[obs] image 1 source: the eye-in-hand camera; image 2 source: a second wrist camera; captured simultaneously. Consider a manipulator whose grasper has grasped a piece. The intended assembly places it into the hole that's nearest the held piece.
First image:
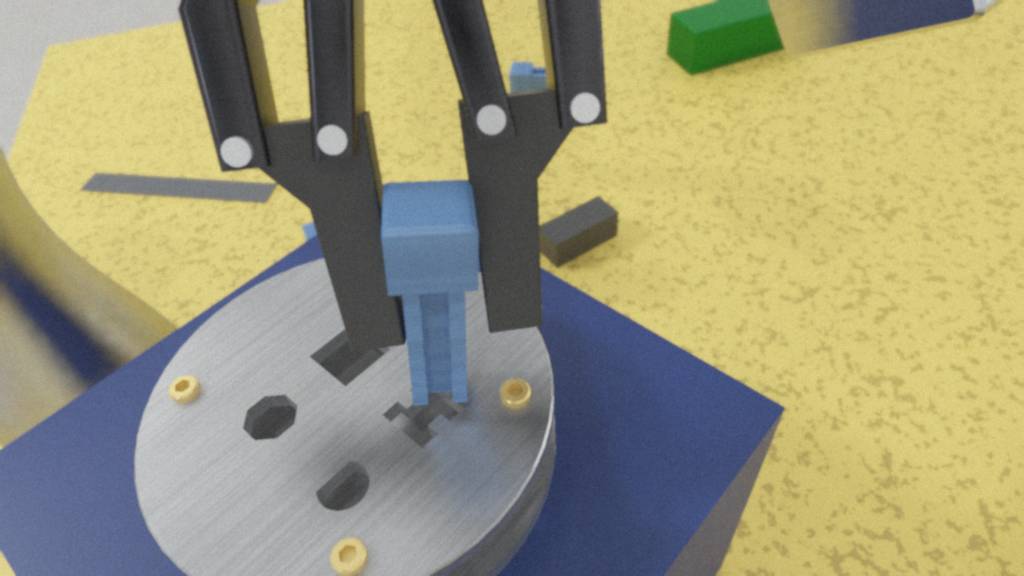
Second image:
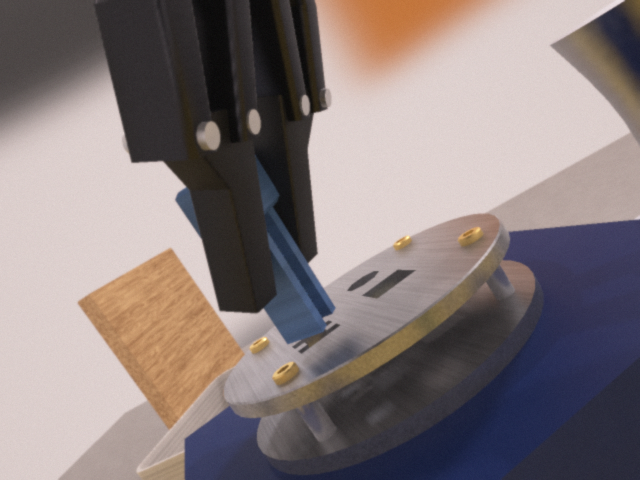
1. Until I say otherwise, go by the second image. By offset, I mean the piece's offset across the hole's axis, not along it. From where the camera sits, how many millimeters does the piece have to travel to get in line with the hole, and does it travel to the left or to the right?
0.7 mm, to the left
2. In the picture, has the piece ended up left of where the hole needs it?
No
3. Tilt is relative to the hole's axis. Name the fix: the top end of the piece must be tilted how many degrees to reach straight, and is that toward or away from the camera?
8 degrees away from the camera
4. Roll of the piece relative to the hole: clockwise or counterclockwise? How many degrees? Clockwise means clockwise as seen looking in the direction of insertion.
clockwise, 41°
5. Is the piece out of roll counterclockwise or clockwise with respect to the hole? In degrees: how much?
clockwise, 41°
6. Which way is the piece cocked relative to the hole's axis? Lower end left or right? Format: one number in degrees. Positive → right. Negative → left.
-1
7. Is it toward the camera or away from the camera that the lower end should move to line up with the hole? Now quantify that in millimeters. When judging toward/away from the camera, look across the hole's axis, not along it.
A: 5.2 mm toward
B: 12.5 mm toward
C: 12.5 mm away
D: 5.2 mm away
D
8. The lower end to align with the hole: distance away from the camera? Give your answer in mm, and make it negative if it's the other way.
5.2
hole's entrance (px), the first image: (423, 411)
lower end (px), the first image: (439, 383)
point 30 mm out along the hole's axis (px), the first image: (395, 314)
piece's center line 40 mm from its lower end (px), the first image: (429, 220)
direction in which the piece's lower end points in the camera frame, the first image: [-0.03, 0.75, 0.66]
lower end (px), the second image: (312, 325)
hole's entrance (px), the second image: (315, 336)
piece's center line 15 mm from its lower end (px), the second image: (279, 275)
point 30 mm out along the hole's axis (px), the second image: (249, 236)
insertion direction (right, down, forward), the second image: [0.54, 0.83, 0.12]
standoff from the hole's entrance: 3.9 mm
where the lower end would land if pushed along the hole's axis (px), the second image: (320, 338)
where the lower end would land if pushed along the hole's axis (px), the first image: (442, 394)
